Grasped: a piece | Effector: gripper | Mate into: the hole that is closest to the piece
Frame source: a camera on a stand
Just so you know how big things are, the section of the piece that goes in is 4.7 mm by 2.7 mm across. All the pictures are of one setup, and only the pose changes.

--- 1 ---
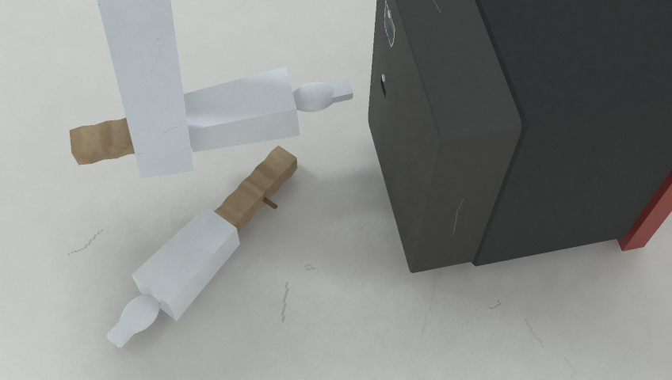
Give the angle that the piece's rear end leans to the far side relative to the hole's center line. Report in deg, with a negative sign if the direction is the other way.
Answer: 1
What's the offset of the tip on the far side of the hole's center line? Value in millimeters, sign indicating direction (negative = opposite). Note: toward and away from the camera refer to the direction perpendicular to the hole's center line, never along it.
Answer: 0.7
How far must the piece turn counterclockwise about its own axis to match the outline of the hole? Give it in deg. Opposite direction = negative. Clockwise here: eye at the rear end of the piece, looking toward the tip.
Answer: 0
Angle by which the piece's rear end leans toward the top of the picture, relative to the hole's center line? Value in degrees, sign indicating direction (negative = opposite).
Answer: -2
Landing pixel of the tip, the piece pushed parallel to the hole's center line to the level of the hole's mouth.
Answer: (382, 83)

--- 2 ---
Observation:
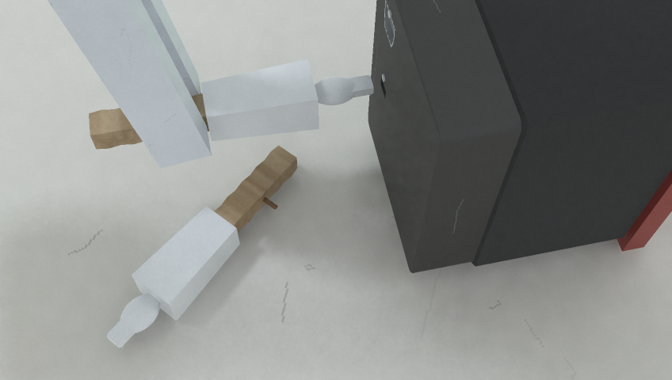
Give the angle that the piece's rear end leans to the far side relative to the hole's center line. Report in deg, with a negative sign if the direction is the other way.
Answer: 0
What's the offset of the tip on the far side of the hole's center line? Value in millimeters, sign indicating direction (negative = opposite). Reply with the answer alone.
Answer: 0.4
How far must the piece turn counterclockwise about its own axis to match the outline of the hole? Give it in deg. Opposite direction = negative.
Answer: -3
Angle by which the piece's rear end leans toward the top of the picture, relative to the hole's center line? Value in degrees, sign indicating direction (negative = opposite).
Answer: 0
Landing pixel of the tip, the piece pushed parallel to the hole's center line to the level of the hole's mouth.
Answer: (382, 82)

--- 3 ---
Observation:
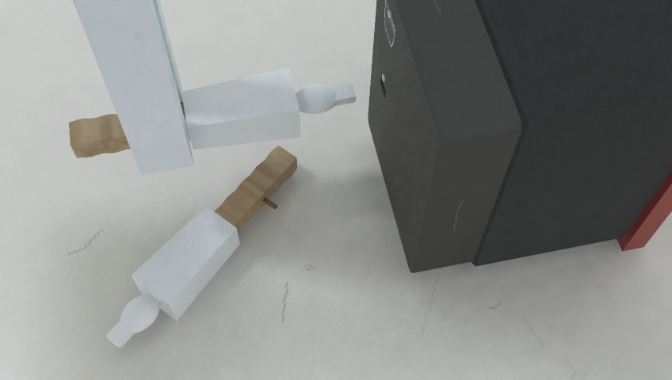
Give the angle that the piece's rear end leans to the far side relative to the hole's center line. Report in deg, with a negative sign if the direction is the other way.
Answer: 0
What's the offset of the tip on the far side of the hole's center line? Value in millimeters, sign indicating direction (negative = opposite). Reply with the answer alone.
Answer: 0.0
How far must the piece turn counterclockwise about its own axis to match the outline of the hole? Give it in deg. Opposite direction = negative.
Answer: 0
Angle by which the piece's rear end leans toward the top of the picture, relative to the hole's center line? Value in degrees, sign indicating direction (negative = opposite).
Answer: 0
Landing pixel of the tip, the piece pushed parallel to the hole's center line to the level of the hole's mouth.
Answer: (383, 87)

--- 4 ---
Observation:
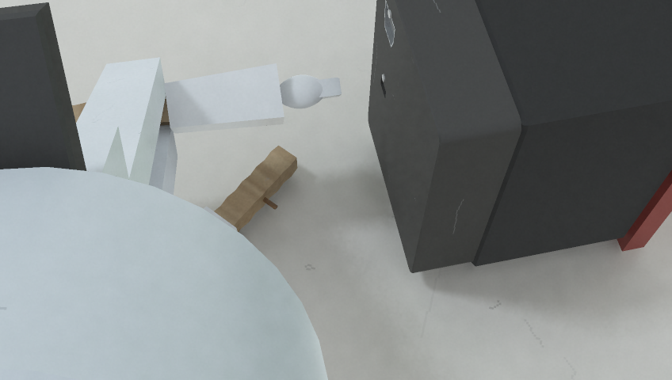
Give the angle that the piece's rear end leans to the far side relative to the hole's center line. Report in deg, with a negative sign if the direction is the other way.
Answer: 1
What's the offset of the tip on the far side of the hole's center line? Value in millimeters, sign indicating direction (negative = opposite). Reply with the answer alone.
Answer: -2.8
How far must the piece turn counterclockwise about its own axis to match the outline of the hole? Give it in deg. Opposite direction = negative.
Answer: 26
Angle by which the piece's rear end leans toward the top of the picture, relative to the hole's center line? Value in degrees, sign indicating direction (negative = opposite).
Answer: 2
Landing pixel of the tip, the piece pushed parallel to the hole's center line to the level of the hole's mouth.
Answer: (383, 79)

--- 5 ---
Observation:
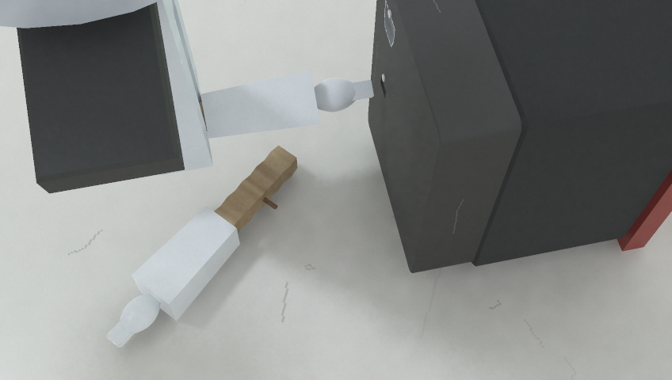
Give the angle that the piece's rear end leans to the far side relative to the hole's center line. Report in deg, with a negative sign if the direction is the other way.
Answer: 0
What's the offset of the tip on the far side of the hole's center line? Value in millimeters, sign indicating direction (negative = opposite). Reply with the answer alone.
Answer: -1.0
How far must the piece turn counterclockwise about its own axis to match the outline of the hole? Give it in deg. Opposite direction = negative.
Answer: 34
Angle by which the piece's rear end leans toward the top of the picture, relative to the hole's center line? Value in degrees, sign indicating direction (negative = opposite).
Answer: 0
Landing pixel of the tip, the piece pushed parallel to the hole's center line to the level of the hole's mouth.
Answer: (383, 86)

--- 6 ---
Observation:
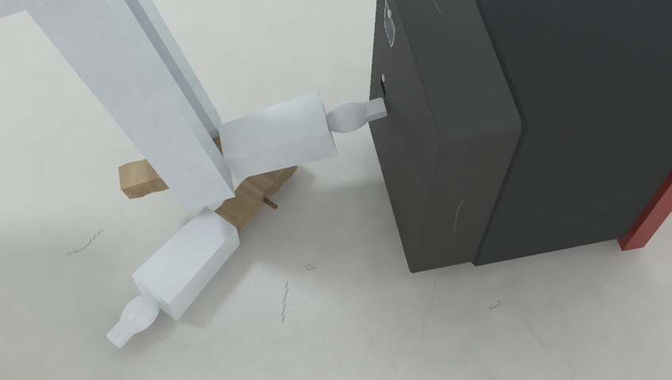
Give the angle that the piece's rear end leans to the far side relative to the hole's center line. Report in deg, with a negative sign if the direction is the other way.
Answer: 9
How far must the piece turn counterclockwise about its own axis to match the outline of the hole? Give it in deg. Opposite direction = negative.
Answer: 0
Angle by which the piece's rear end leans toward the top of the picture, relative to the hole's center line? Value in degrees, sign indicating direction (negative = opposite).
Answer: -7
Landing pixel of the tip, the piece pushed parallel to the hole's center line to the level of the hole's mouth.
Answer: (386, 106)

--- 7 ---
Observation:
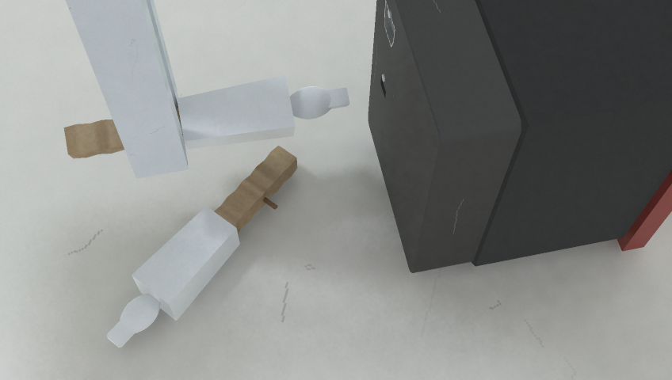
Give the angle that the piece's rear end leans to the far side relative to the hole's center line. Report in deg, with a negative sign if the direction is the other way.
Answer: 0
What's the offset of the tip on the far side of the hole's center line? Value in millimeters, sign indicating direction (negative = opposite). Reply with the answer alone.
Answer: 2.1
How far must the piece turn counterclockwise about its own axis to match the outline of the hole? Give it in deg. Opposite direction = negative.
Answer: 22
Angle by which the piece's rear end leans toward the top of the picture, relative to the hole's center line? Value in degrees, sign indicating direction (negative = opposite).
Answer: 0
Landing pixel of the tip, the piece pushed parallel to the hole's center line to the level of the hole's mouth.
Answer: (382, 90)

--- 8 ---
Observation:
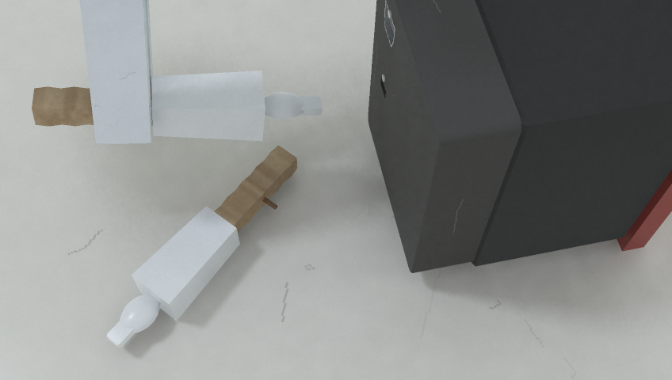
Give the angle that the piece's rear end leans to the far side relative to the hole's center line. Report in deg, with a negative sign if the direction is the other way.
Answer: -3
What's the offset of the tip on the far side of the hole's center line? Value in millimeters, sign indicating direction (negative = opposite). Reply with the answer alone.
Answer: 4.7
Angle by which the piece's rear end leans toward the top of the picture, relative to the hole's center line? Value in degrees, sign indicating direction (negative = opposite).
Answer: 9
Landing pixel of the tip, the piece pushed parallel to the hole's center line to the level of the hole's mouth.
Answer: (381, 95)
